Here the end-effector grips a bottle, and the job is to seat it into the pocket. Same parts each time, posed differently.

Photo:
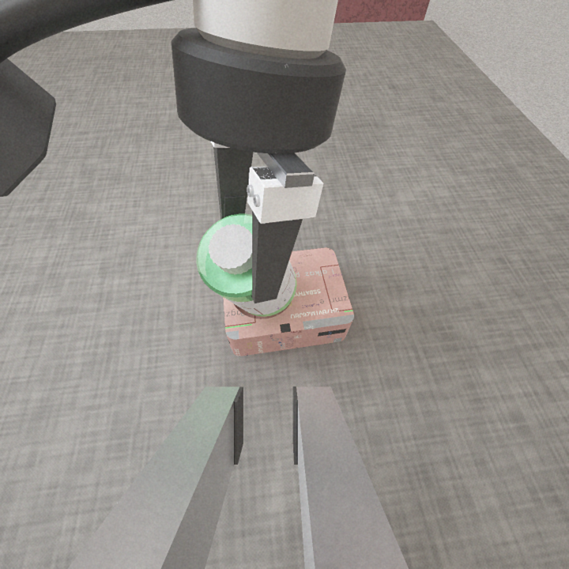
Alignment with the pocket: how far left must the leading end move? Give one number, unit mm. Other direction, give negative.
+3.0
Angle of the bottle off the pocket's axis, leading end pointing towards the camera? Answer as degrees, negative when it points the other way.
-17.4
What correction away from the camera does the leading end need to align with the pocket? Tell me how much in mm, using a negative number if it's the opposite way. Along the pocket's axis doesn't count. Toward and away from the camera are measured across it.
+1.5
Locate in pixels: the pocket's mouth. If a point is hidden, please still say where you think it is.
(262, 290)
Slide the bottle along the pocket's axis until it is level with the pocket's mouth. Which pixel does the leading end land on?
(265, 292)

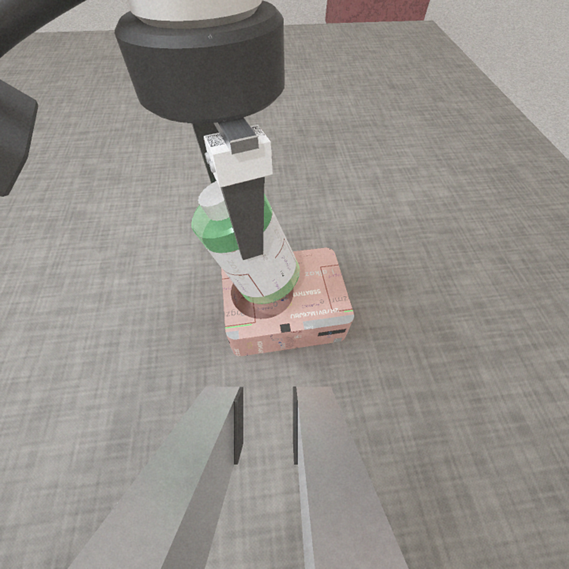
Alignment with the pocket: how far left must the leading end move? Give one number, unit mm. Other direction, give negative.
+7.5
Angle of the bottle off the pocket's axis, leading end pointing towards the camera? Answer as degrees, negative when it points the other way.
+7.5
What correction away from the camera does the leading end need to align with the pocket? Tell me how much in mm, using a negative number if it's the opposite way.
-3.7
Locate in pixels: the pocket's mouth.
(262, 290)
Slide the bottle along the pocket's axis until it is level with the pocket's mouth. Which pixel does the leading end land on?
(270, 286)

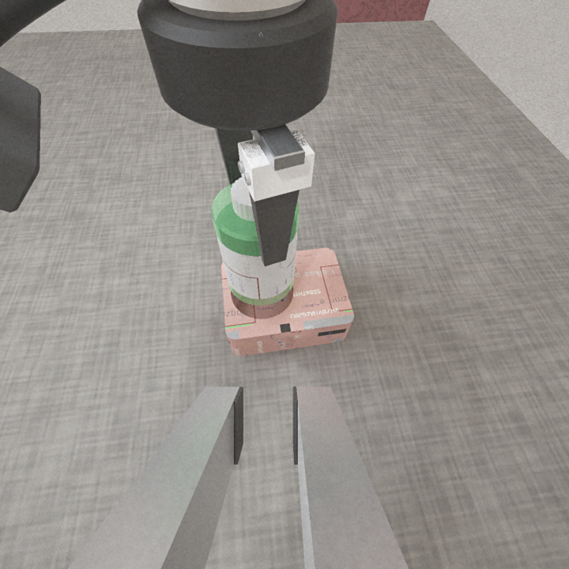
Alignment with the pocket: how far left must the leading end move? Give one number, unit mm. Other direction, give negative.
0.0
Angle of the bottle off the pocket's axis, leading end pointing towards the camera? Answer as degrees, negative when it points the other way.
0.0
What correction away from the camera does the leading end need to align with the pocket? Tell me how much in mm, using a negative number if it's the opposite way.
0.0
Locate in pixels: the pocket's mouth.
(262, 290)
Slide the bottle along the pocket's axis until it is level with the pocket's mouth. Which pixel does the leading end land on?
(262, 290)

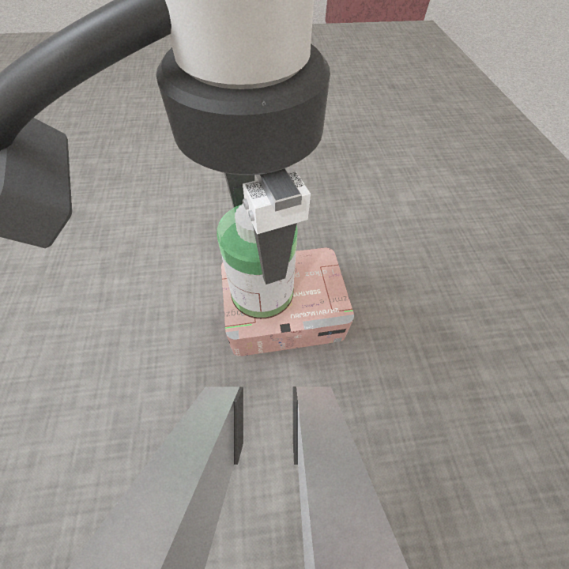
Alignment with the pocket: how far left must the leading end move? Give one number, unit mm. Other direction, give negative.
+0.1
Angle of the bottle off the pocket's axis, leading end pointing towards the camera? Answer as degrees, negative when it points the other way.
0.0
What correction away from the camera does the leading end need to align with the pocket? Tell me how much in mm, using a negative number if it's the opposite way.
+0.2
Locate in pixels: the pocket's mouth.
(262, 290)
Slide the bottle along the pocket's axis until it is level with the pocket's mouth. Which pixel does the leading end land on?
(262, 290)

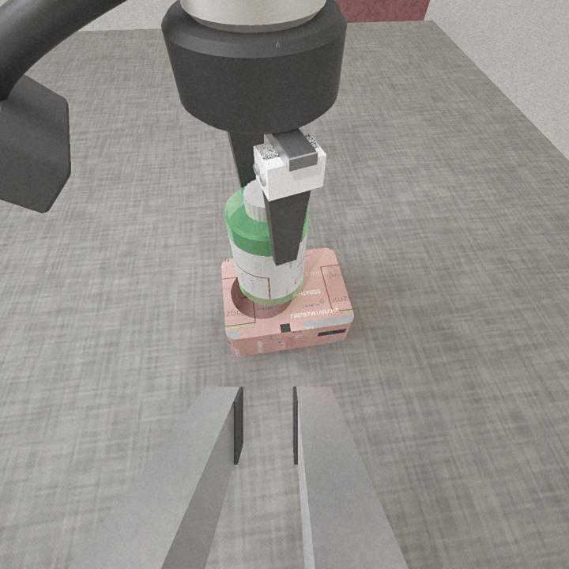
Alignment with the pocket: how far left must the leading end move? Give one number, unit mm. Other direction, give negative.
+8.1
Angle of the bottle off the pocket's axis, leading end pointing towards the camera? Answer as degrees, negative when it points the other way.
+1.2
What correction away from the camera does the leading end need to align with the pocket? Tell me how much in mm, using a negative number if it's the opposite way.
-2.1
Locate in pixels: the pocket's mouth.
(262, 290)
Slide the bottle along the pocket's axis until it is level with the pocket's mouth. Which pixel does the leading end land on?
(271, 288)

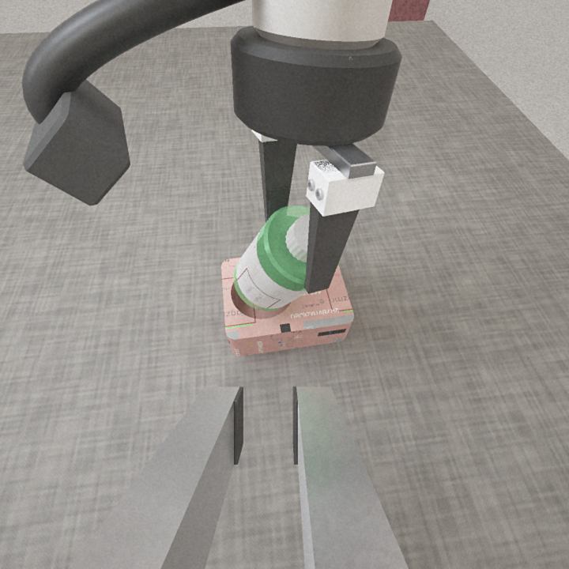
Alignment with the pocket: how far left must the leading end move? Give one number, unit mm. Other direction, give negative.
+2.3
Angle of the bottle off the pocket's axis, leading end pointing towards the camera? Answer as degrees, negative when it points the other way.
-16.8
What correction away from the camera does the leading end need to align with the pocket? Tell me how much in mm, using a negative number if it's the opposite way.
-2.0
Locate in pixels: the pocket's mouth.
(262, 290)
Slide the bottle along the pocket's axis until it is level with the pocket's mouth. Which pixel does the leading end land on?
(264, 288)

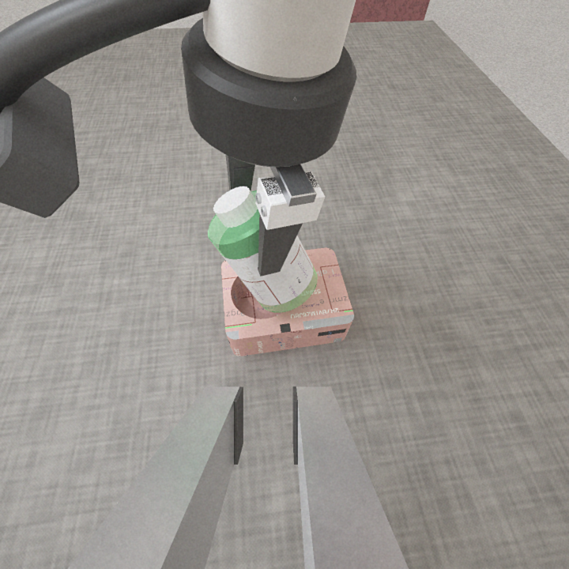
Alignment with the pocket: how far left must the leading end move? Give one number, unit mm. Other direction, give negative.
+22.3
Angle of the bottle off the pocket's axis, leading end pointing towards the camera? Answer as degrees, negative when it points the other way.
+11.5
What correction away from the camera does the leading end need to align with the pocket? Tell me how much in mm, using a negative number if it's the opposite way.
+4.5
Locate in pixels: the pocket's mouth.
(262, 290)
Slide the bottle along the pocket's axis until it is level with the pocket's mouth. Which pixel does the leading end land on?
(287, 294)

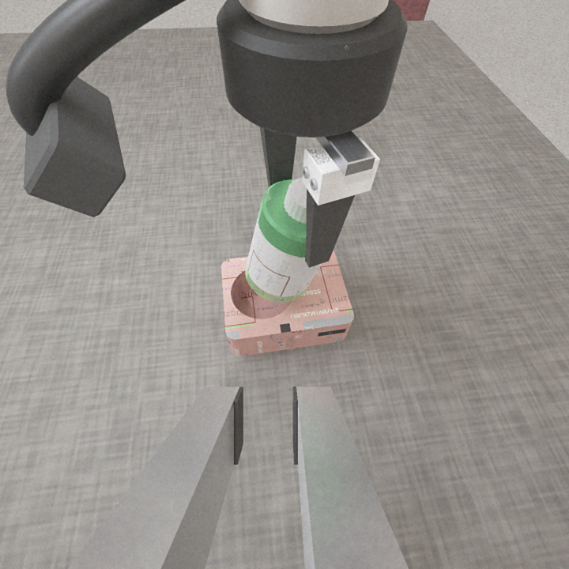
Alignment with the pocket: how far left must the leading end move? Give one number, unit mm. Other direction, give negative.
+13.3
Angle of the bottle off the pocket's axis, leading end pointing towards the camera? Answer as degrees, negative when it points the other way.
-2.0
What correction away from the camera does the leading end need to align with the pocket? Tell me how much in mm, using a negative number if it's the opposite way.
-3.8
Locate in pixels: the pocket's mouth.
(262, 290)
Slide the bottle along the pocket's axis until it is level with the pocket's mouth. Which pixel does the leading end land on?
(277, 286)
